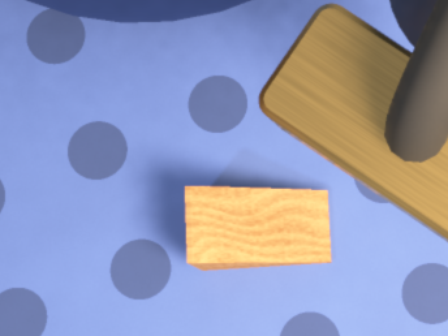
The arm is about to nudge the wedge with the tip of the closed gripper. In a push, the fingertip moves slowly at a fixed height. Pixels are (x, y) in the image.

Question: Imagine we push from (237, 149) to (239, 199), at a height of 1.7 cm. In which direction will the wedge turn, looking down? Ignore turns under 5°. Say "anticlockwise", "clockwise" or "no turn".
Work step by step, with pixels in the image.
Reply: In the image, it goes mostly down.
The center of mass is at (244, 228).
The push's line passes through the center of mass.
Pushing down, through the center of mass, slides it with almost no turn.
Answer: no turn
